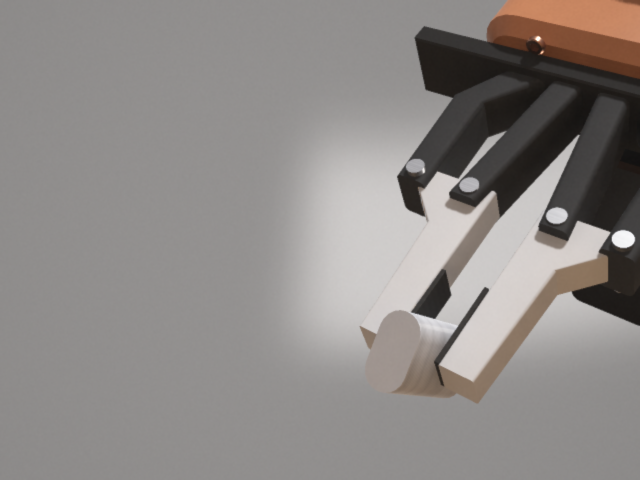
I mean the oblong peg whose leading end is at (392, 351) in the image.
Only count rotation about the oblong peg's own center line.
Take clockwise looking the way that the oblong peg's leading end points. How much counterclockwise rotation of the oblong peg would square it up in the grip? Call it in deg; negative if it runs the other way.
2
